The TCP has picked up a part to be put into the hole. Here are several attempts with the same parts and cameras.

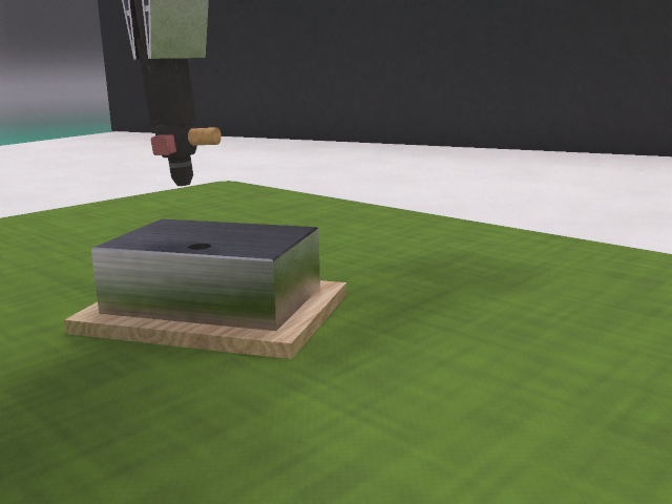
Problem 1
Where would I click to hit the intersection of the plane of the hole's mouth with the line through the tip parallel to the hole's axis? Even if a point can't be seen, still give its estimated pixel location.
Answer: x=188, y=239

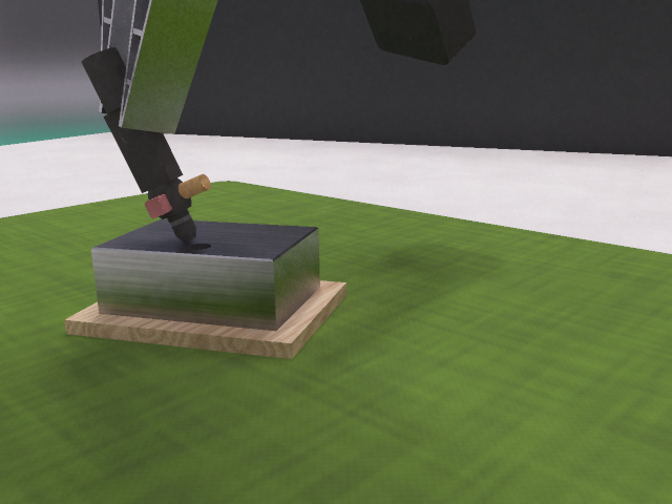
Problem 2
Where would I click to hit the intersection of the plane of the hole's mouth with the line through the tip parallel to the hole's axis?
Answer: x=190, y=242

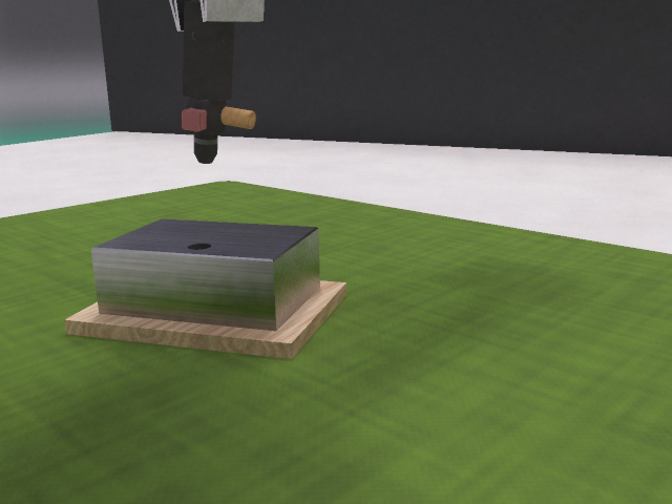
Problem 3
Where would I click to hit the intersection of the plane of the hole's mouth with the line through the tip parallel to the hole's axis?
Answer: x=211, y=247

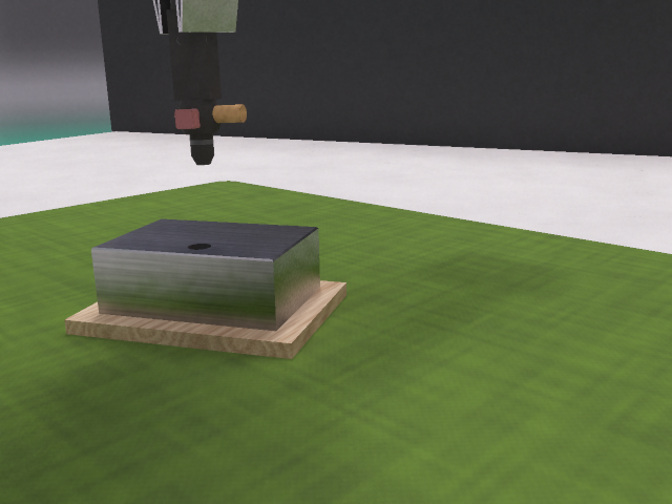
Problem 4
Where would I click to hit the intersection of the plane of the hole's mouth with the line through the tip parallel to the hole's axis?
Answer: x=209, y=244

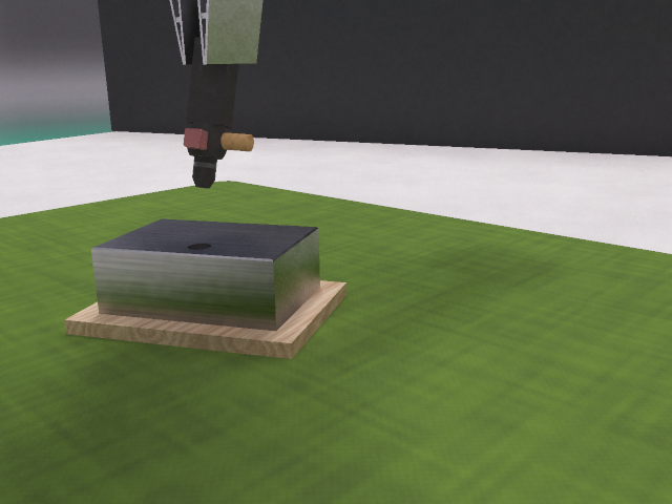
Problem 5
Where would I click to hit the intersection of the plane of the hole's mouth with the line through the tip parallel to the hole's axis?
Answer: x=206, y=244

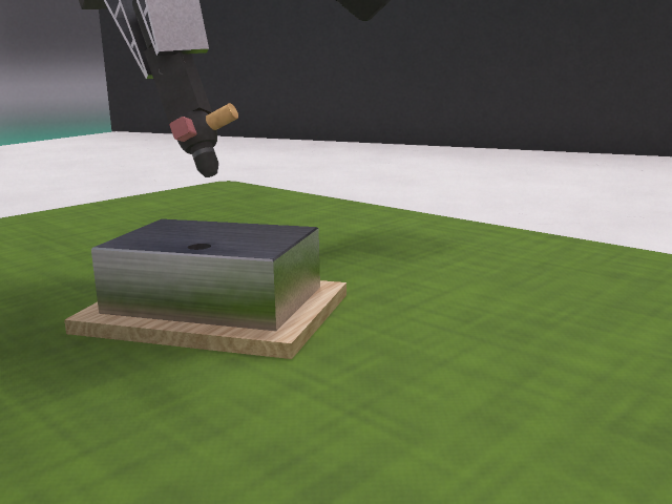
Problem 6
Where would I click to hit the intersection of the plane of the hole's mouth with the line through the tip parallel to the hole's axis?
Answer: x=215, y=243
